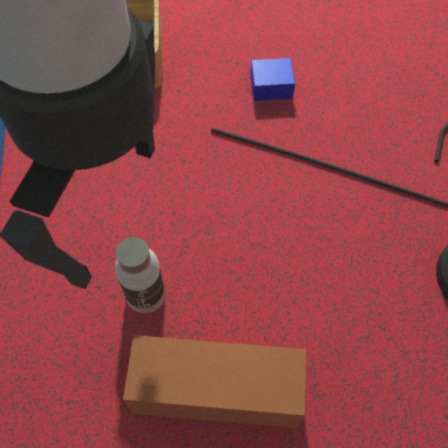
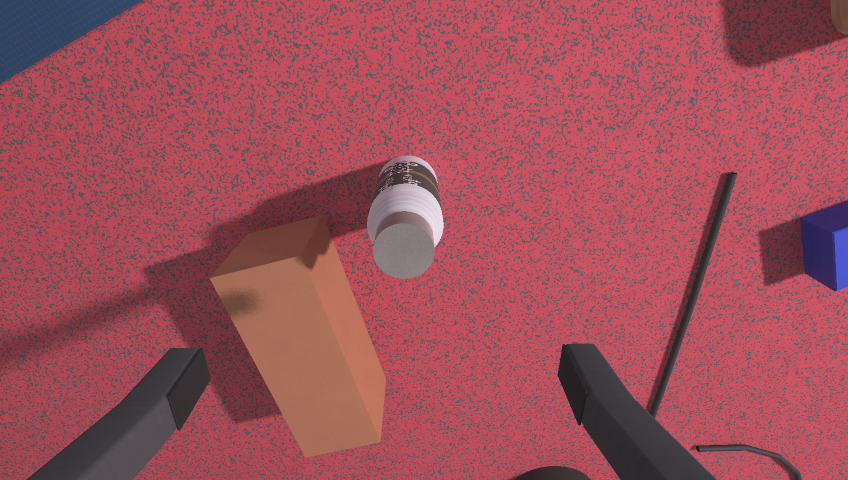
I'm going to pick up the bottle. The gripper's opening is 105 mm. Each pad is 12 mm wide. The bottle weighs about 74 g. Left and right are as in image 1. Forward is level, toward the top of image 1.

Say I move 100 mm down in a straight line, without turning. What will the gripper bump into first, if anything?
Nothing
